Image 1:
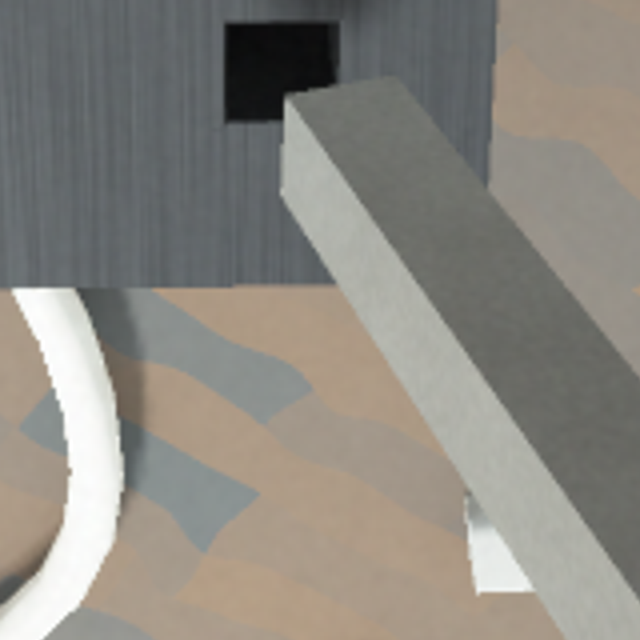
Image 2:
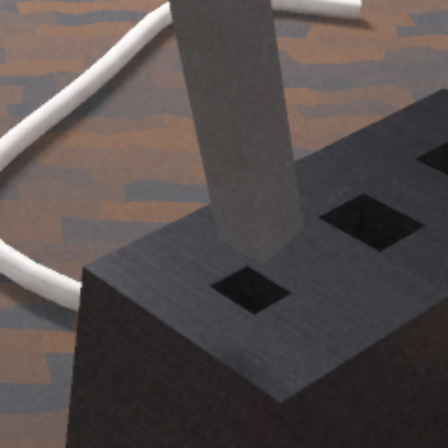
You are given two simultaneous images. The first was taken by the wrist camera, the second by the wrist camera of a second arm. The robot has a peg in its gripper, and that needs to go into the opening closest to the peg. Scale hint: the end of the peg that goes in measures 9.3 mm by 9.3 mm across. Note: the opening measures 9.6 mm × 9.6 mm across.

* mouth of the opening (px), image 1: x=282, y=73
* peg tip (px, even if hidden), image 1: x=335, y=131
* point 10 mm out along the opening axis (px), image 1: x=287, y=134
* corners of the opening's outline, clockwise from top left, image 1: x=226, y=23, x=339, y=22, x=338, y=121, x=227, y=122
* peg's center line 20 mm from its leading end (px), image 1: x=447, y=286
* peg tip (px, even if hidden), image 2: x=261, y=236
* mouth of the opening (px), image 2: x=250, y=288
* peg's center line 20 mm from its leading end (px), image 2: x=244, y=144
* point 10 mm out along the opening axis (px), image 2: x=260, y=240
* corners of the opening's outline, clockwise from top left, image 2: x=209, y=285, x=247, y=264, x=292, y=292, x=254, y=314
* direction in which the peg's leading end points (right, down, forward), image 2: [0.30, 0.68, 0.67]
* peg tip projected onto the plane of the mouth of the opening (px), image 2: x=247, y=304
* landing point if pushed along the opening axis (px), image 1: x=325, y=47
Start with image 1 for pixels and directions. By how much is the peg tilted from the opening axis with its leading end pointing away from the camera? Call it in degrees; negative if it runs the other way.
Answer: -6
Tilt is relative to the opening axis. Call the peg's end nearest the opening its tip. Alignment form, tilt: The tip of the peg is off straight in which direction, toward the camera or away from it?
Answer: The tip is off straight by 6° toward the camera.
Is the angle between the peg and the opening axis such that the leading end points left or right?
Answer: left
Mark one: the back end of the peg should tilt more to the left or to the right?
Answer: left
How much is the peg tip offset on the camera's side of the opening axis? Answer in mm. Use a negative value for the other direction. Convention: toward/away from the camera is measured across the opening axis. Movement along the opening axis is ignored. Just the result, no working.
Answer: +2.2
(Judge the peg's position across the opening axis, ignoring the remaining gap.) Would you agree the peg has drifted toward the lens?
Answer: Yes
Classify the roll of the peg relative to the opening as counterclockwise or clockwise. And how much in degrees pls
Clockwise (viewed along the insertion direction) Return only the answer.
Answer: 1° clockwise
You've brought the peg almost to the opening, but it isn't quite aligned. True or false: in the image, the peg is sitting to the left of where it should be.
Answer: False
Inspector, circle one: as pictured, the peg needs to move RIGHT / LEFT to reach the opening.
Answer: Left
